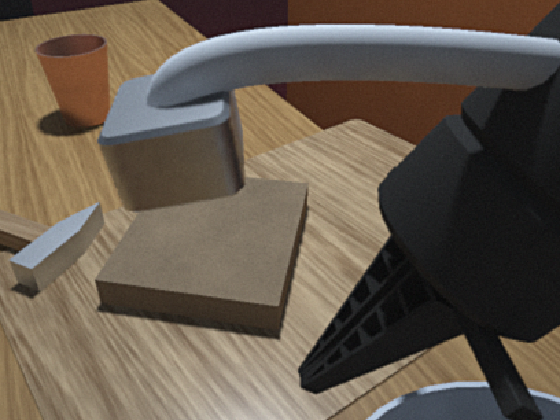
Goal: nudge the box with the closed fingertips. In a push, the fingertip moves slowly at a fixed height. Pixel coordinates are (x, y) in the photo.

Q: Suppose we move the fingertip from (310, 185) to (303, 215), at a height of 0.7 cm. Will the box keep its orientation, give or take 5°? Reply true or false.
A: false

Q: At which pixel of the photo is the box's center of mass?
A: (213, 237)
